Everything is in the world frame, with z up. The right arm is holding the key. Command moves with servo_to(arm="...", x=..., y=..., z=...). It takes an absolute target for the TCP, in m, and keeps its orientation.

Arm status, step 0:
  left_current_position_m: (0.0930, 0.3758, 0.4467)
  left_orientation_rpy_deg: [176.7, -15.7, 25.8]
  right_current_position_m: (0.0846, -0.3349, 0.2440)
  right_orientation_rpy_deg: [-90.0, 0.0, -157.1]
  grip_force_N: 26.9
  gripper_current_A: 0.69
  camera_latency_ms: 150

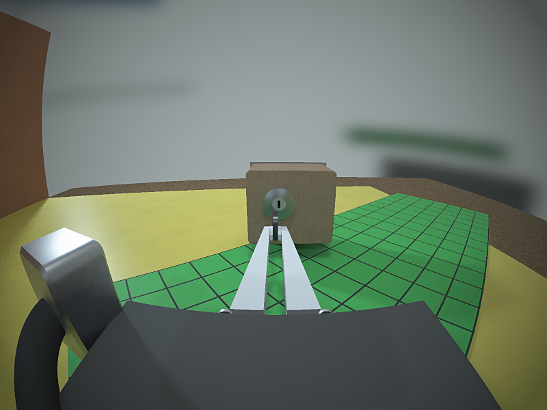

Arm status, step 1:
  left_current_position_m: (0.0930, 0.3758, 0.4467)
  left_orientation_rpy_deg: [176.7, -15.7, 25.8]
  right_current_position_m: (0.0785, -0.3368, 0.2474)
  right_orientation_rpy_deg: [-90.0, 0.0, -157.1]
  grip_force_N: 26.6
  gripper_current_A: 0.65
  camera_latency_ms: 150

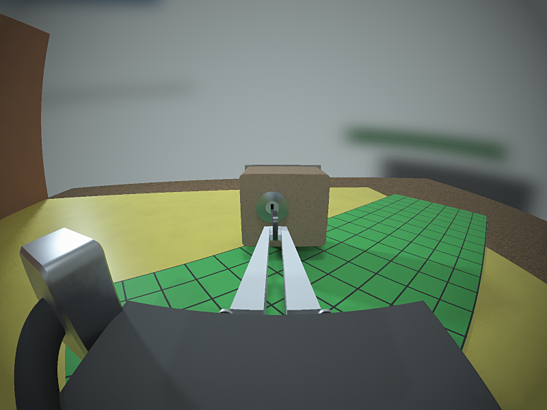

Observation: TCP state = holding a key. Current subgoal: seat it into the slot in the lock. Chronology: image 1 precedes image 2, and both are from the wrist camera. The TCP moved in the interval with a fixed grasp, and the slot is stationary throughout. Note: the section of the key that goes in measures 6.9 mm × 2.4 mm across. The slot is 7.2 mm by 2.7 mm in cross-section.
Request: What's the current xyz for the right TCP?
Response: (0.0785, -0.3368, 0.2474)
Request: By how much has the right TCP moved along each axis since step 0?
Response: (-0.0061, -0.0019, 0.0034)
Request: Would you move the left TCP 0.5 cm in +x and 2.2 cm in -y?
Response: servo_to(arm="left", x=0.0980, y=0.3538, z=0.4467)
